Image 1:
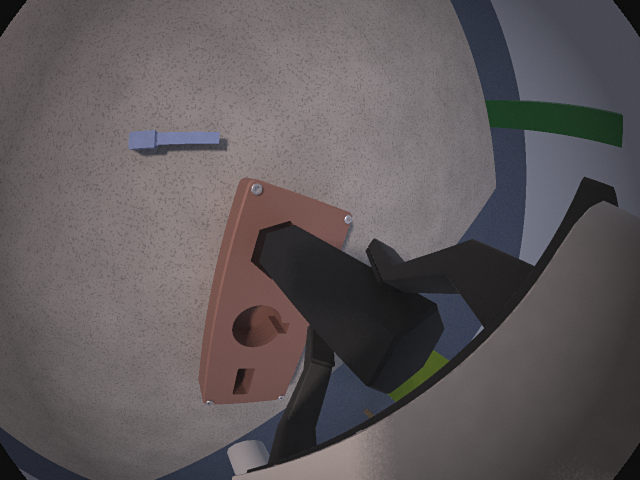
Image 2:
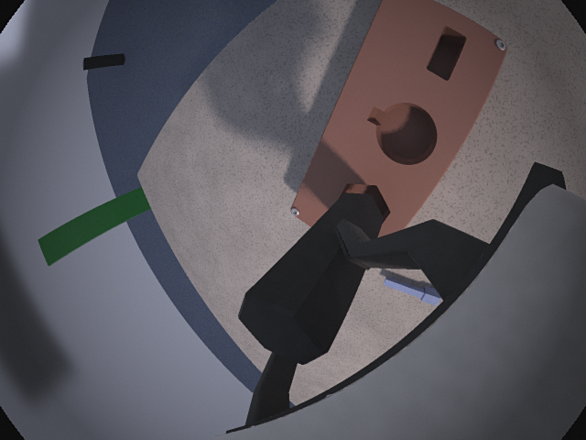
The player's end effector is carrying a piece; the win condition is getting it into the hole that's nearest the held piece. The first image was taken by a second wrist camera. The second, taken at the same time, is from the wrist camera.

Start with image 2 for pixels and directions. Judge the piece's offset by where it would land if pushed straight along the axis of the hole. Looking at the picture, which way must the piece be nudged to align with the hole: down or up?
Up
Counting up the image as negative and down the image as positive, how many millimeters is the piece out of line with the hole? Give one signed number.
+1.7 mm
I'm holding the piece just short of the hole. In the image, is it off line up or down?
down
